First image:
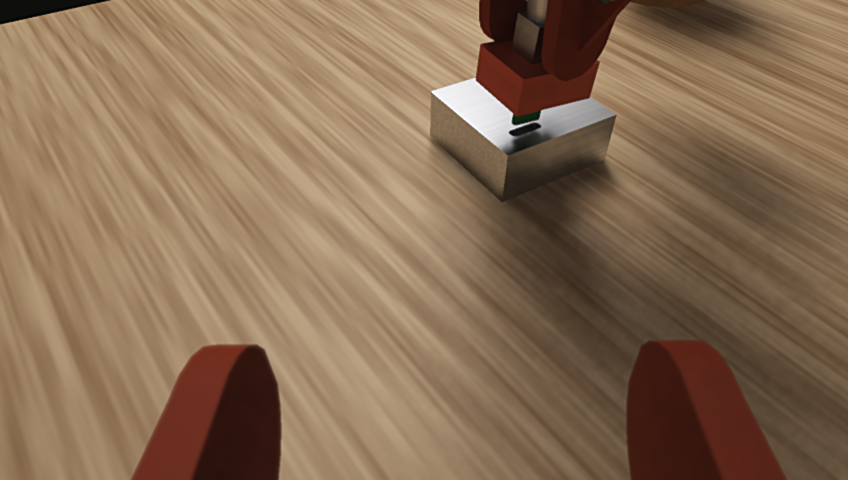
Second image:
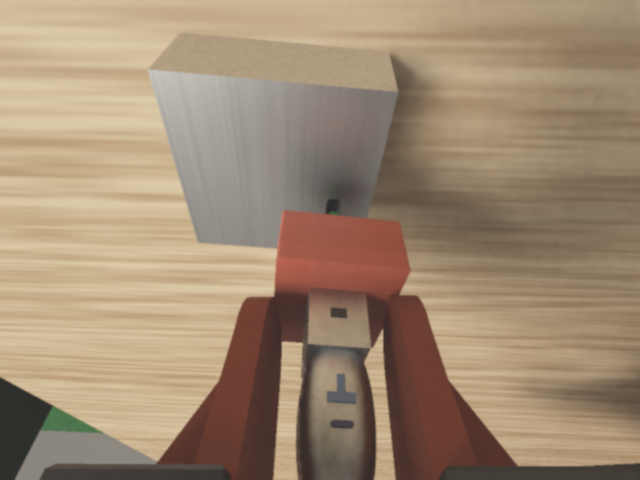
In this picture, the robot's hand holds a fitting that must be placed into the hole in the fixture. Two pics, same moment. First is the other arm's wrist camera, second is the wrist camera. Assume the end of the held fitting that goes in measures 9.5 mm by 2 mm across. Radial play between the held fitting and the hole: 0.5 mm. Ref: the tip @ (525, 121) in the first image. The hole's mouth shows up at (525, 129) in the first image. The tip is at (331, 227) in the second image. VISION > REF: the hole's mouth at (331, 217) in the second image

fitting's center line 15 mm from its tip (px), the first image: (535, 74)
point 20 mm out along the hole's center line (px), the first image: (534, 66)
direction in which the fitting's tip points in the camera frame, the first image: [-0.08, 0.73, 0.68]
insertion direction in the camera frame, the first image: [-0.02, 0.72, 0.69]
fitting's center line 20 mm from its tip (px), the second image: (332, 304)
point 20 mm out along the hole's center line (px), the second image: (330, 293)
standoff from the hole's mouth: 2.8 mm
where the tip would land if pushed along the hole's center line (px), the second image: (331, 218)
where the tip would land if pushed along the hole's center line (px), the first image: (524, 129)
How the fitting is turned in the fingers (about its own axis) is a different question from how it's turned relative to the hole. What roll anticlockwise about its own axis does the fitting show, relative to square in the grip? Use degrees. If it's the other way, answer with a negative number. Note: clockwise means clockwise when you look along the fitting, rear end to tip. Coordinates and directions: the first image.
-9
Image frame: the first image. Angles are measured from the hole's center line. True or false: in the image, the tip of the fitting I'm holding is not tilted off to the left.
False
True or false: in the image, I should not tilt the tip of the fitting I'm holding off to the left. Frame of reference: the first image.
True
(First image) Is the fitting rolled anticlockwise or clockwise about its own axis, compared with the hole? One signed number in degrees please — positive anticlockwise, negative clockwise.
-3
